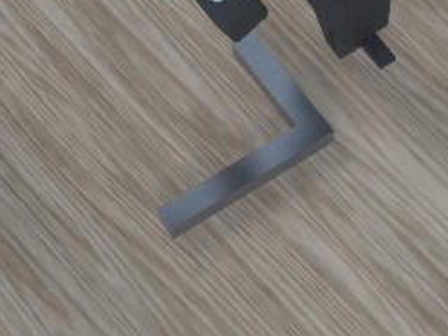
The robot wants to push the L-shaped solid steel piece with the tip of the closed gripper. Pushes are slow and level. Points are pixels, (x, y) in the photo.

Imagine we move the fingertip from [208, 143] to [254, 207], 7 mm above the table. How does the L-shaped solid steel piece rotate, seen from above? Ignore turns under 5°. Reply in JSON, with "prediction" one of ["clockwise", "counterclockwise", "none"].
{"prediction": "counterclockwise"}

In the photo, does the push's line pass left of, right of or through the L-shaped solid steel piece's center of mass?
Left of it

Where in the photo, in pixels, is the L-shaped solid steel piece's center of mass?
[257, 139]

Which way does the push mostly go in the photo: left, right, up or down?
down
